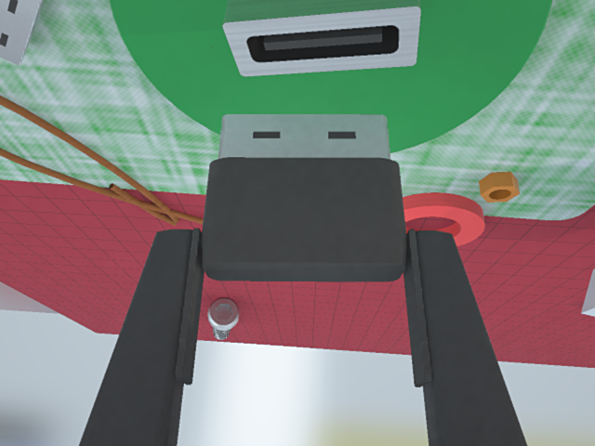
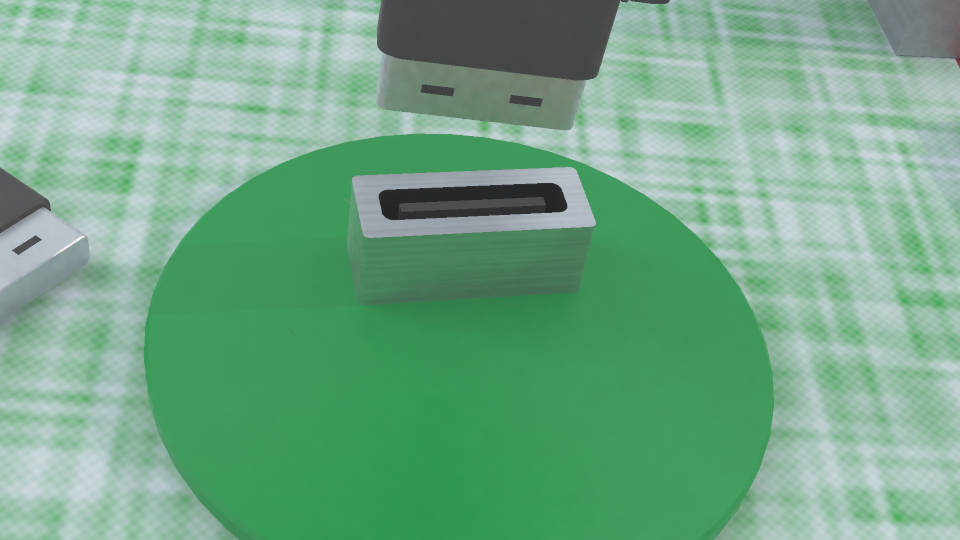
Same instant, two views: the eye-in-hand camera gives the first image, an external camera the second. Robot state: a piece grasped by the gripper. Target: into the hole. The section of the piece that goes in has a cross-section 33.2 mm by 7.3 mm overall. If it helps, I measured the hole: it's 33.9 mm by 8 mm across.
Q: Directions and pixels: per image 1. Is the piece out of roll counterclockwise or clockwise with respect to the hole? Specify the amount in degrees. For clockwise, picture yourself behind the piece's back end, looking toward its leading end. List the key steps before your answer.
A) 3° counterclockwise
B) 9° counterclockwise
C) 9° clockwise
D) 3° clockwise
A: Across its leading end, its midline runs from (223, 124) to (385, 125)
Matched to the hole, that would run from (226, 132) to (386, 117)
So it's rolled about 9° clockwise
Final answer: C

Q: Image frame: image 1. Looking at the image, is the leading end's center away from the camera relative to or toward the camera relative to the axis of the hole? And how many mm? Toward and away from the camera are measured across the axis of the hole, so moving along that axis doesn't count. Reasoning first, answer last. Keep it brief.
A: Image 1: leading end at (304, 125), hole at (321, 45)
Image 2: leading end at (474, 107), hole at (473, 201)
Let g be the gap along the axis, d the offset away from image 1's camera, and s the offset to the right in image 1
s ≈ -2.5 mm
In image 1 it looks 15.5 mm out along the axis: 0.68 g + 0.73 d + 0.01 s = 15.5
In image 2 it looks 15.4 mm out along the axis: 0.75 g - 0.66 d + 0.08 s = 15.4
Solving: g = 21.7 mm, d = 1.0 mm
Final answer: away, 1.0 mm

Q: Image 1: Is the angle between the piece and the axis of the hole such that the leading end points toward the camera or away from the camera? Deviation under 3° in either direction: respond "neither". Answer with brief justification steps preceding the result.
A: If it were straight, the piece would be seen about 52° from end-on
It's seen about 52° from end-on
Its back end leans 52 - 52 = 0°
Final answer: neither
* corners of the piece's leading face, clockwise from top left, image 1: (221, 113), (388, 113), (382, 136), (226, 135)
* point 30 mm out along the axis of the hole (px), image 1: (314, 156)
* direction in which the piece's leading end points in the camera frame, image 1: [0.01, -0.90, 0.45]
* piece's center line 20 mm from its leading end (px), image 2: (498, 7)
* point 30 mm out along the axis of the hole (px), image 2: (496, 65)
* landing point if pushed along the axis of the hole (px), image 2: (460, 203)
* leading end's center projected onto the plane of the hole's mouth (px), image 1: (310, 47)

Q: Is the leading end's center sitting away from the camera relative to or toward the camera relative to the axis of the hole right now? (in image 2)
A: toward

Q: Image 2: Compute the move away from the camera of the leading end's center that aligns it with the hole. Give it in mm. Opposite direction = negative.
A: 1.2
